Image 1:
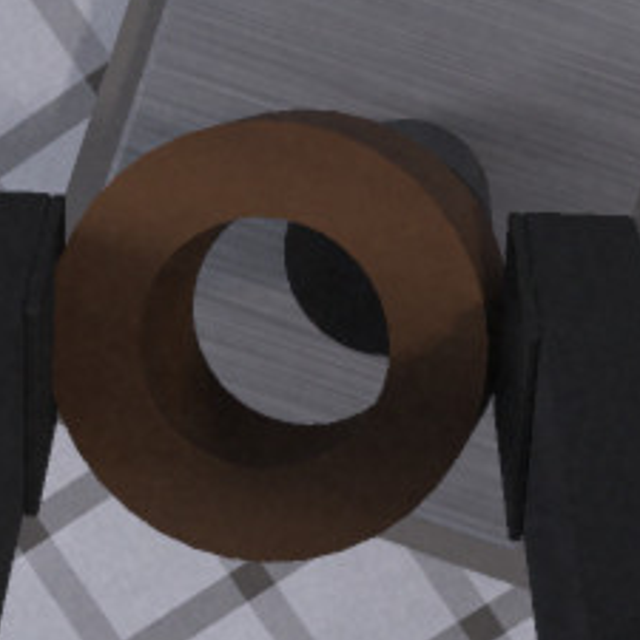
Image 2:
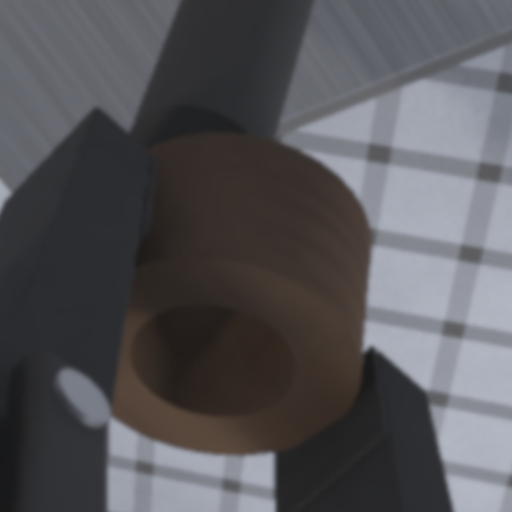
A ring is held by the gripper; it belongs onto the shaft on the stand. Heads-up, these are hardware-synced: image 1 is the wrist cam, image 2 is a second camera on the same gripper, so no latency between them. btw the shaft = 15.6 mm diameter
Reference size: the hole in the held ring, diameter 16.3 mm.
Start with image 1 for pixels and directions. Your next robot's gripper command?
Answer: Tilt the ring's tail end 5.5 degrees right, pivoting on its leading end. Move the ring 5 mm right and 3 mm up in the image. Then slide it straight on.
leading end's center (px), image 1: (306, 310)
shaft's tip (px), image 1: (389, 252)
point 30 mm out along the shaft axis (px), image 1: (374, 297)
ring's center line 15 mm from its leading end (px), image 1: (270, 337)
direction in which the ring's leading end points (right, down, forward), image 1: [0.24, -0.10, 0.97]
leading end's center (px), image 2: (233, 235)
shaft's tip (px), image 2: (193, 163)
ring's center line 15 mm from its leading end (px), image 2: (216, 340)
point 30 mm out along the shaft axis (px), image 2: (129, 353)
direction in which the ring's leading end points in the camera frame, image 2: [0.17, -0.71, 0.69]
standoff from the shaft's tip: 10 mm
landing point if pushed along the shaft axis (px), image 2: (250, 176)
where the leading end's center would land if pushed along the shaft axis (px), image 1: (314, 295)
